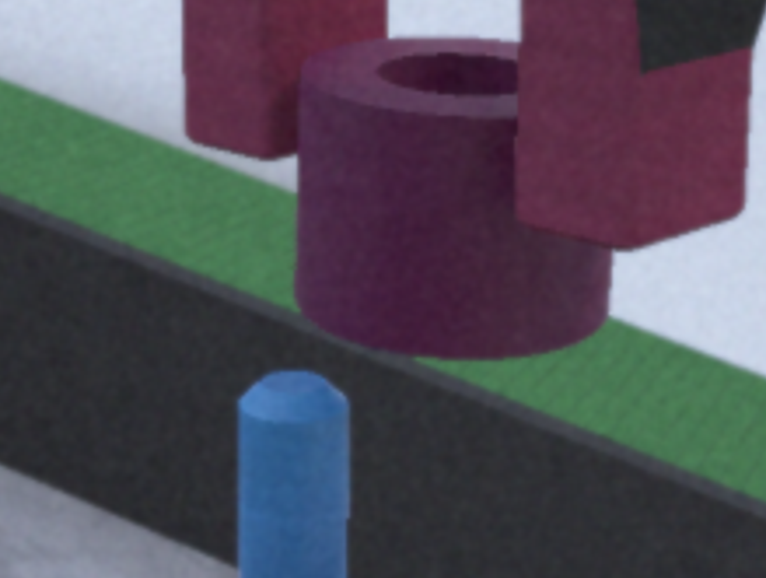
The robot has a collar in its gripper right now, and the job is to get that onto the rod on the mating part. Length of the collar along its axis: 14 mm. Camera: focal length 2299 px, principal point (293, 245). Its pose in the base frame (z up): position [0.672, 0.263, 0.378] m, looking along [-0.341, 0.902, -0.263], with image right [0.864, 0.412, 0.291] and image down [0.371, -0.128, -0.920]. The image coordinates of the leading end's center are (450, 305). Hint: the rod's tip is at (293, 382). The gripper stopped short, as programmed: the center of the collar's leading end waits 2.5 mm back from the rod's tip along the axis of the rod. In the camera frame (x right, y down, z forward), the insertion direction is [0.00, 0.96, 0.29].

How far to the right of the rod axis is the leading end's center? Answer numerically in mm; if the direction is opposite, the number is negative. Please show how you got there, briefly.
Leading end at (450, 305), rod at (293, 382)
Gap along the axis ≈ 2.5 mm
Pushed straight on, it lands at (450, 346)
Its miss has a component of 156.4 px right
Scale that way ≈ 17.77 px/mm
Offset = 156.4 / 17.77 = 8.8 mm
=> 8.8
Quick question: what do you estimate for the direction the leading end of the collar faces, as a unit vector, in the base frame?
[0.22, 0.15, -0.96]
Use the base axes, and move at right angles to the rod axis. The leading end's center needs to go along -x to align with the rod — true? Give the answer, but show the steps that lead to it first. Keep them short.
Move right ≈ -8.8 mm, along [0.88, 0.38, 0.29]
Move to the far side ≈ -6.2 mm, along [-0.40, 0.92, 0.02]
x: -8.8 × 0.88 + -6.2 × -0.4 = -5.3 mm
=> Yes
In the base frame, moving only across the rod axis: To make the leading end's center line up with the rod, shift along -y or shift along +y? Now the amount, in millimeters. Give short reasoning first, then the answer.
Move right ≈ -8.8 mm, along [0.88, 0.38, 0.29]
Move to the far side ≈ -6.2 mm, along [-0.40, 0.92, 0.02]
y: -8.8 × 0.38 + -6.2 × 0.92 = -9.0 mm
=> 9.0 mm -y
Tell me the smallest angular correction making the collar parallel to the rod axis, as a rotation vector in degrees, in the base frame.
[-1, -2, -1]
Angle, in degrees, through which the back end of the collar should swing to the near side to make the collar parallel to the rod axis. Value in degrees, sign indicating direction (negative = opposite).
-2
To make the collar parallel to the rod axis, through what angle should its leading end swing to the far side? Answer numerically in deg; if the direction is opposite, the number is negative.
-2
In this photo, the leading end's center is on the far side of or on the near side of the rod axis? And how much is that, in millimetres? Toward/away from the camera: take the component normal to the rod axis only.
6.2 mm to the far side
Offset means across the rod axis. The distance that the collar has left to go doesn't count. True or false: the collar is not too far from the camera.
False
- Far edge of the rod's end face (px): (294, 371)
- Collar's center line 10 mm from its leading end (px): (459, 137)
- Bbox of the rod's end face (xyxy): [261, 371, 325, 393]
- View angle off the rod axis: 70°
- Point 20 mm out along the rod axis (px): (292, 23)
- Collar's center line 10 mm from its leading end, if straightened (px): (454, 135)
